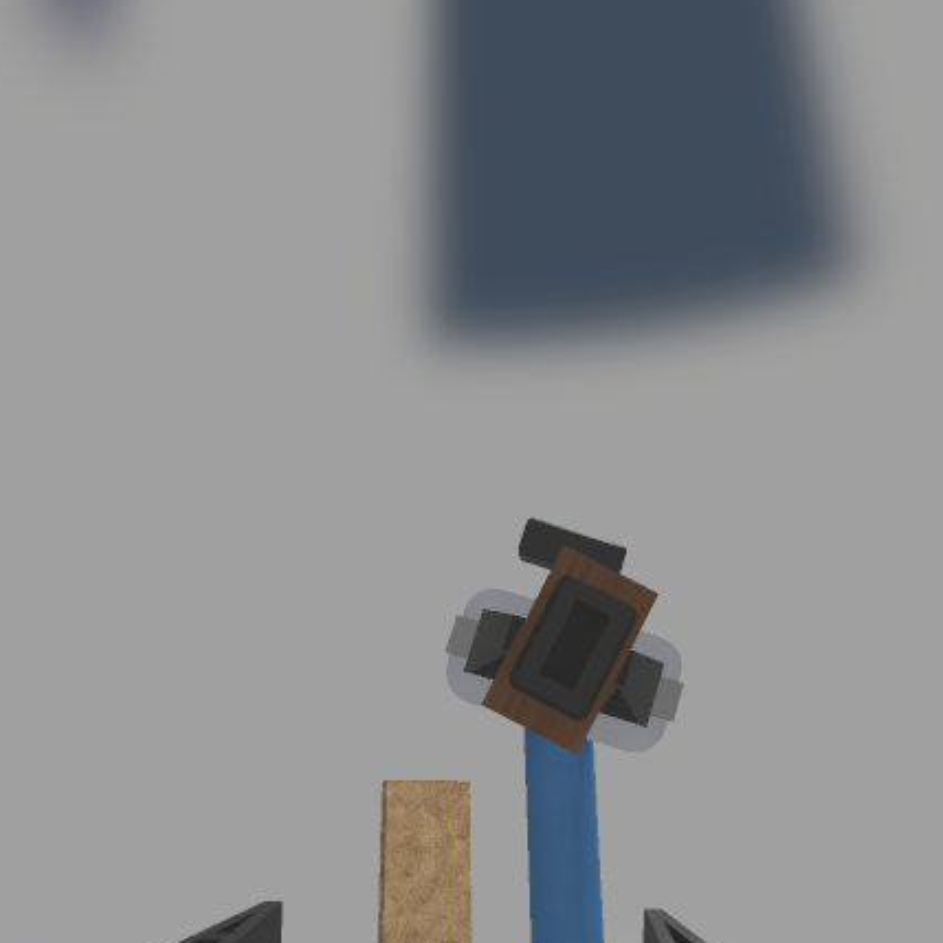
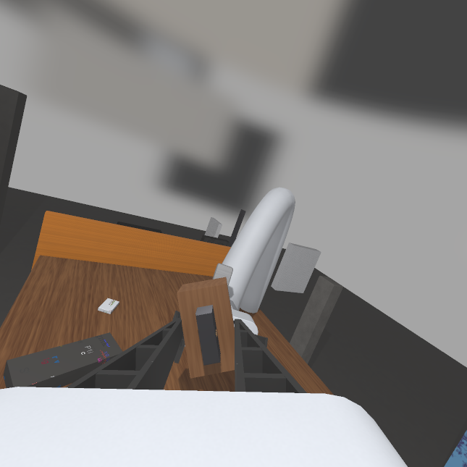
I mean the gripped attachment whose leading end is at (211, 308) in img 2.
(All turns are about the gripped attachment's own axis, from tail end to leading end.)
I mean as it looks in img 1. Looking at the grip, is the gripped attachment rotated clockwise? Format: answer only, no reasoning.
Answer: yes
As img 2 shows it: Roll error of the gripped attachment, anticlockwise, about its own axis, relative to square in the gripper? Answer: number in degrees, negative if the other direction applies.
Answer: 10
